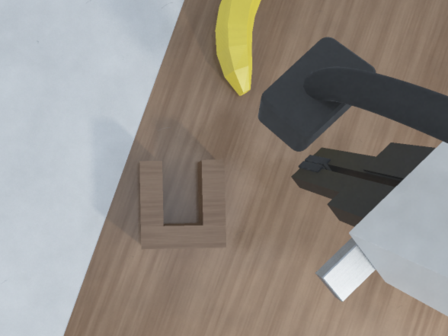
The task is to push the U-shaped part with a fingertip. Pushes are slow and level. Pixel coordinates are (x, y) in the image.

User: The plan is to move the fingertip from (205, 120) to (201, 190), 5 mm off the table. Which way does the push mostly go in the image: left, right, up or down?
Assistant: down

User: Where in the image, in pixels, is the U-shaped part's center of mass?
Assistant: (181, 209)

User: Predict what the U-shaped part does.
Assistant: It slides, and turns clockwise by about 25° (seen from above).
